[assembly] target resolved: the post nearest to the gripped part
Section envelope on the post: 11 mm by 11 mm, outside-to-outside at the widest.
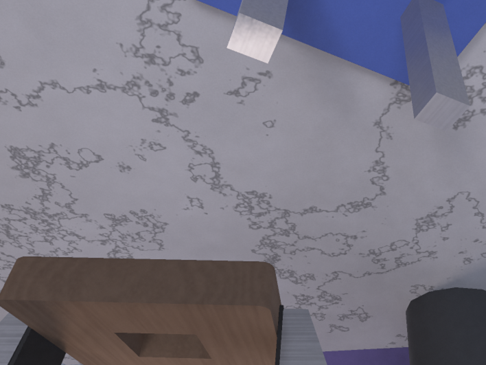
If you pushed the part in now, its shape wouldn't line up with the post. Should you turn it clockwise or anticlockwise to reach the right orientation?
Turn it clockwise.
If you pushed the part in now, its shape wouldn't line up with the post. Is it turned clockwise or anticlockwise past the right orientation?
It's turned anticlockwise past it.
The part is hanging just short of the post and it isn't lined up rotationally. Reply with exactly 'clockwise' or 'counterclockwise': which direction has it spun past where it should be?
counterclockwise
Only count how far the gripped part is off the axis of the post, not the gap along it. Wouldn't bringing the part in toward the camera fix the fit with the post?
Yes
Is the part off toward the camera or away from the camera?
away from the camera
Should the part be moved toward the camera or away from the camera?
toward the camera
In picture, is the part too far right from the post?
No
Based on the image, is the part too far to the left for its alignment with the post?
Yes
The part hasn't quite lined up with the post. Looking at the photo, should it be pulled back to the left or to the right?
It should be pulled back to the right.
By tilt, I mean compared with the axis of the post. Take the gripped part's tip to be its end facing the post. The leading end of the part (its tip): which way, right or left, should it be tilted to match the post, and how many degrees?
Right, 2°
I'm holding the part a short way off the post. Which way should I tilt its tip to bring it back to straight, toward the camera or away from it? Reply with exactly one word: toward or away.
away
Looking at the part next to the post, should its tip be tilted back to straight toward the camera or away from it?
Its tip should be tilted back away from the camera.
